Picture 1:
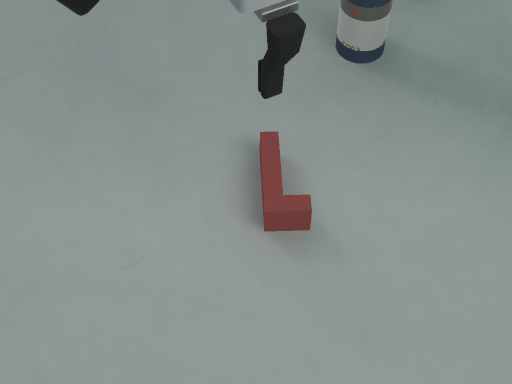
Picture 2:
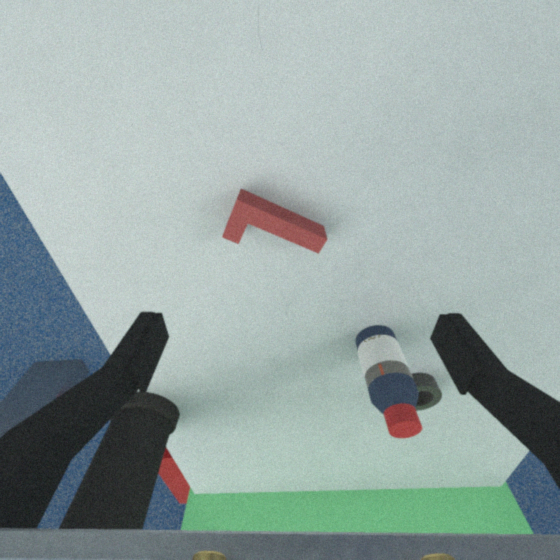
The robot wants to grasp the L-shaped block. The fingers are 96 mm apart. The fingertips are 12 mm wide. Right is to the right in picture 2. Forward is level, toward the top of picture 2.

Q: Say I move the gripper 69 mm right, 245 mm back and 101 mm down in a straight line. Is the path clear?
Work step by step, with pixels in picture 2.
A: Path of the gripper's tip: (299, 325) to (350, 425)
Height above the table: 163 mm to 63 mm
After 175 mm, a finger hits the bottle at (407, 421).
Answer: No
